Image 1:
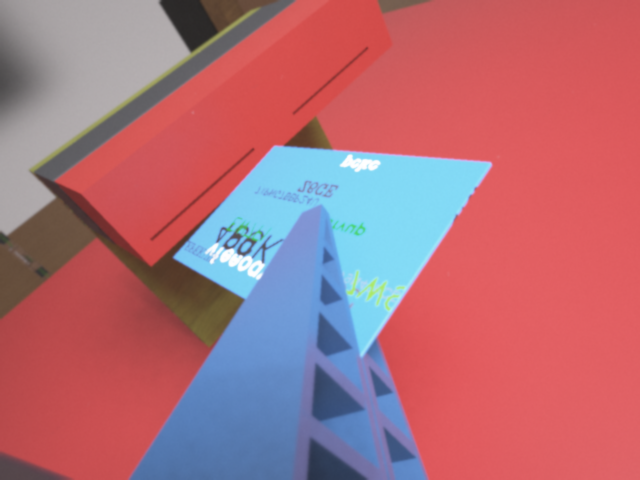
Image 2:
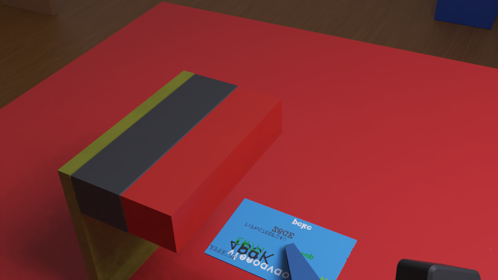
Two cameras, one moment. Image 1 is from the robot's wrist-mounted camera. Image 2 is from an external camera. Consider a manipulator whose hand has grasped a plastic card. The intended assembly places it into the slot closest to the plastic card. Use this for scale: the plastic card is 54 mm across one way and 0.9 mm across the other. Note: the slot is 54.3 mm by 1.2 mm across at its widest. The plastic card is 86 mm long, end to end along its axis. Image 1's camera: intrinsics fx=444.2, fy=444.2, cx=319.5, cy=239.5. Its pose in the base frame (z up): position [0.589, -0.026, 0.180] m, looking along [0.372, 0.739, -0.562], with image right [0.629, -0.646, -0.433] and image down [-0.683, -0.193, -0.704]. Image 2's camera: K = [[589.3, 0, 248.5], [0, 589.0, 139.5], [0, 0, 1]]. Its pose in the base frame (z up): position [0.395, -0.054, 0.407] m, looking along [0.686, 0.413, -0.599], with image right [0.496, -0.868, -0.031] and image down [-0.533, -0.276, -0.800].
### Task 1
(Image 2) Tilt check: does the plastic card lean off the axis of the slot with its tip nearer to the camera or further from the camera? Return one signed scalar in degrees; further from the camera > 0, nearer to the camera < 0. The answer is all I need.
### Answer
0

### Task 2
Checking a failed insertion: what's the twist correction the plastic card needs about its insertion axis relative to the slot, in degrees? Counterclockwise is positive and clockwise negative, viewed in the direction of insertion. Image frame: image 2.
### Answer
-6°

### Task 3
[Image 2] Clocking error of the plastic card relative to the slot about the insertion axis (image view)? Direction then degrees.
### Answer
CCW 6 deg

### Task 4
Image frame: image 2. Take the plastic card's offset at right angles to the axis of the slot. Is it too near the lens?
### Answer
Yes

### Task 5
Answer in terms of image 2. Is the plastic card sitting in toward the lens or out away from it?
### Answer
in
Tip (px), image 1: (227, 199)
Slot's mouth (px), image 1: (205, 191)
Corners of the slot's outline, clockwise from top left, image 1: (152, 236), (251, 149), (253, 151), (154, 239)
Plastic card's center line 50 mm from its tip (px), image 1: (319, 224)
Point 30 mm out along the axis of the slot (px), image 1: (246, 201)
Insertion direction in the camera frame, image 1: [-0.65, -0.19, 0.74]
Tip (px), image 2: (225, 224)
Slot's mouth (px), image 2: (203, 214)
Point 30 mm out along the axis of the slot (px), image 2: (239, 228)
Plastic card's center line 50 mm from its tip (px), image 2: (289, 250)
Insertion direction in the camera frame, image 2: [-0.87, -0.28, 0.41]
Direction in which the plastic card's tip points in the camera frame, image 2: [-0.87, -0.28, 0.41]
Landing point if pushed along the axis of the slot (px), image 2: (202, 215)
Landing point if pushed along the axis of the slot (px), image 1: (202, 193)

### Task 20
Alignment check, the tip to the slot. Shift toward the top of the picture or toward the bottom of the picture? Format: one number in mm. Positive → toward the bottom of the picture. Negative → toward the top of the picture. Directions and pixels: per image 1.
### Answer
-0.9

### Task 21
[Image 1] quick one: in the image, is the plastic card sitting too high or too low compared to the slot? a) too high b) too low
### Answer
b
